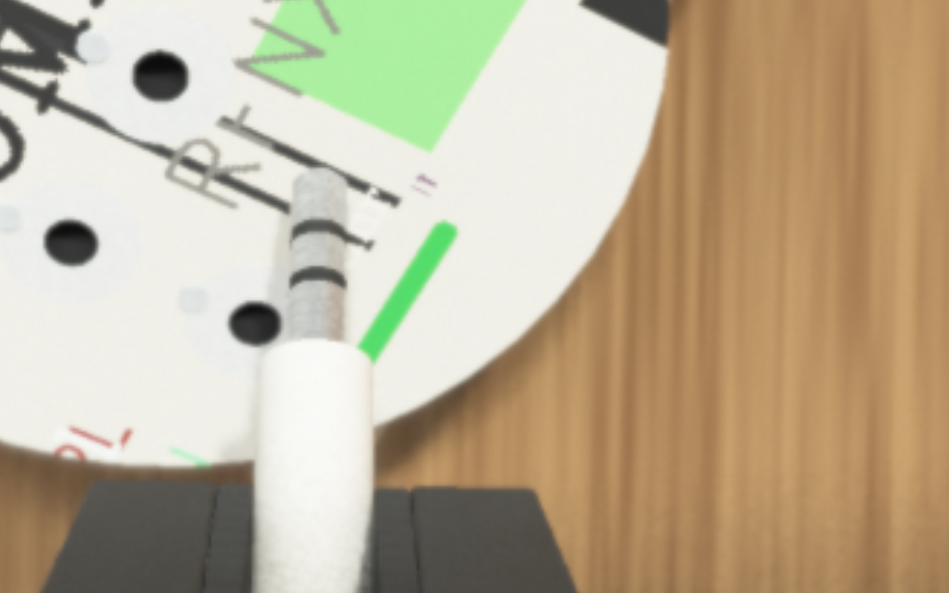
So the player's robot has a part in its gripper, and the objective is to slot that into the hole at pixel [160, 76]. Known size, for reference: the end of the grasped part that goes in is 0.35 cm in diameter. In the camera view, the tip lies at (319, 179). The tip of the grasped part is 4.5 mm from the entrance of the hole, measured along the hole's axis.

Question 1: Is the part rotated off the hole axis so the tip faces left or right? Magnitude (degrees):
0°
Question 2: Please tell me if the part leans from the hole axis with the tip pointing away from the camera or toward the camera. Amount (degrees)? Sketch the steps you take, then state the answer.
Tip at (319, 179)
20 mm back along its center line: (314, 457)
If it were straight, that would be at (324, 351)
The difference has a component of 125.9 px away from the camera
At about 14.47 px/mm, that's 125.9 / 14.47 = 8.7 mm
Its tail end leans asin(8.7 / 20) = 26° that way, so its tip points toward the camera
Answer: Toward, 26°
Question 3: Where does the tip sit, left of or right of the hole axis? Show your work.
Tip at (319, 179), hole at (160, 76)
Gap along the axis ≈ 4.5 mm
Pushed straight in, it lands at (318, 145)
Its miss has a component of 160.5 px right
Scale that way ≈ 15.66 px/mm
Offset = 160.5 / 15.66 = 10.2 mm
Answer: Right
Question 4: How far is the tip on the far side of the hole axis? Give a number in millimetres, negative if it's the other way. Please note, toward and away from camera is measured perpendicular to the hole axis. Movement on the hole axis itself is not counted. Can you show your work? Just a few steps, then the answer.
Tip at (319, 179), hole at (160, 76)
Gap along the axis ≈ 4.5 mm
Pushed straight in, it lands at (318, 145)
Its miss has a component of 63.3 px away from the camera
Scale that way ≈ 14.08 px/mm
Offset = 63.3 / 14.08 = 4.5 mm
Answer: 4.5
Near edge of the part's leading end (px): (320, 168)
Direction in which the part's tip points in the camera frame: [0.02, -0.87, 0.49]
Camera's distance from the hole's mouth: 14.8 cm
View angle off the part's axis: 54°
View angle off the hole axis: 26°
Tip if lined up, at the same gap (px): (157, 108)
